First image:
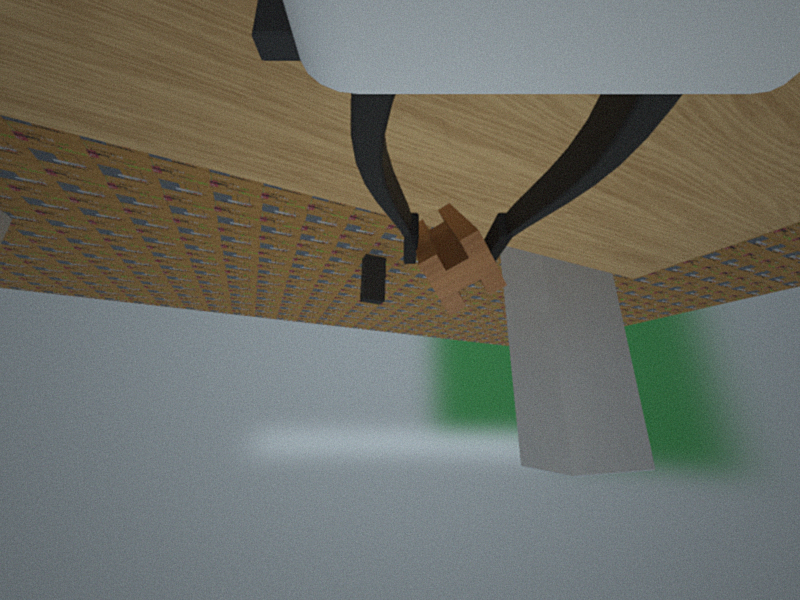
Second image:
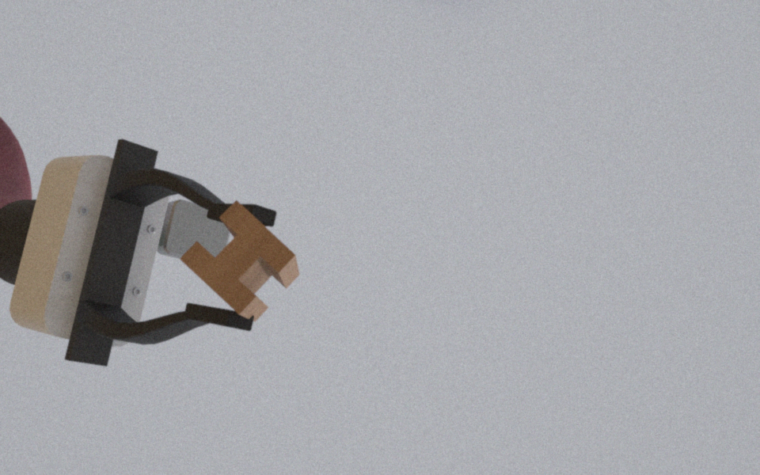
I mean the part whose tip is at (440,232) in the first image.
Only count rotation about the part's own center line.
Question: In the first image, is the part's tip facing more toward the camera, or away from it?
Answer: away

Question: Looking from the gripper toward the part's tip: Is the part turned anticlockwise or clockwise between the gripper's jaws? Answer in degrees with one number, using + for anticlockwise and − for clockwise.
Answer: 31
